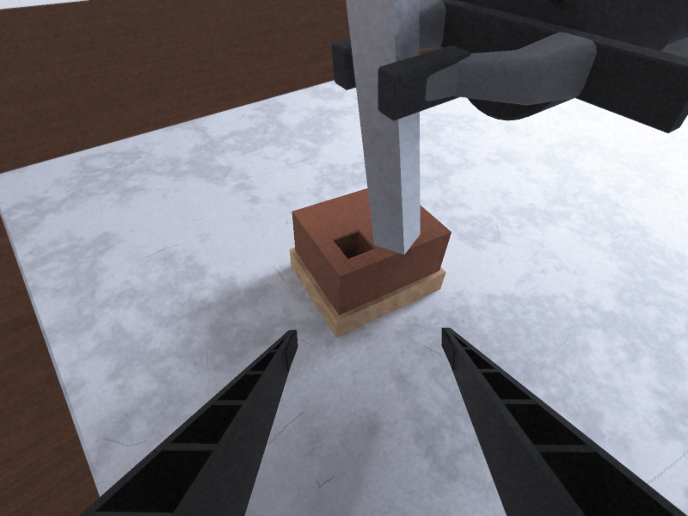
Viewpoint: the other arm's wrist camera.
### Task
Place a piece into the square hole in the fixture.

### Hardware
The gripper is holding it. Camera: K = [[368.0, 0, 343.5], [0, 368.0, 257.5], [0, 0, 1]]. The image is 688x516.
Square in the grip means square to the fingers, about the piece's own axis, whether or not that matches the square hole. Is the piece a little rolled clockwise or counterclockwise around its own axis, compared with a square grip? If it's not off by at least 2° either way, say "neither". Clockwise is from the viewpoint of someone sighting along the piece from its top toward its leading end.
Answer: counterclockwise

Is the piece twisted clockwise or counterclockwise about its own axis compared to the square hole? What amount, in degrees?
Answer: counterclockwise, 26°

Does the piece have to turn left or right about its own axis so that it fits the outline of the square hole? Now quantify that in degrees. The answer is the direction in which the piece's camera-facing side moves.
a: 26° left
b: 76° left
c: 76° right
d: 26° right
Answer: a

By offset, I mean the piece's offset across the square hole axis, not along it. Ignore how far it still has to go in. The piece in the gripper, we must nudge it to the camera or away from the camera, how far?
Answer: Away from the camera, 26.8 mm.

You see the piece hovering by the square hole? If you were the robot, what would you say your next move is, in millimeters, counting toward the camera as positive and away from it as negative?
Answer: -26.8 mm

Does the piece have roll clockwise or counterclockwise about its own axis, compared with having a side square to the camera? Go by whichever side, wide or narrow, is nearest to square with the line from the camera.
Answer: clockwise

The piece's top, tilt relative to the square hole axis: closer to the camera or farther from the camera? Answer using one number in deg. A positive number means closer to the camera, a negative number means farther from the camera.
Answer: -1

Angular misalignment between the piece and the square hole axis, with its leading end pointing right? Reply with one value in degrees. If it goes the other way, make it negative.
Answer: 10

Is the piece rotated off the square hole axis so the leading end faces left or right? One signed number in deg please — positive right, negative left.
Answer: 10

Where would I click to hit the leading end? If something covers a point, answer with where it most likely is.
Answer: (397, 240)

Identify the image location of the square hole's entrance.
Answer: (353, 243)

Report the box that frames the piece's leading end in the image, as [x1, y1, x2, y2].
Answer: [376, 228, 418, 254]

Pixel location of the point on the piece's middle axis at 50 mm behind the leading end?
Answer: (390, 127)

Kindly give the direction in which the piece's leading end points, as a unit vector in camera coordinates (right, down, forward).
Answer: [0.14, 0.73, 0.66]

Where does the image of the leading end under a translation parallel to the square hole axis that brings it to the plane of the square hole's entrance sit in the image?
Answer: (389, 285)
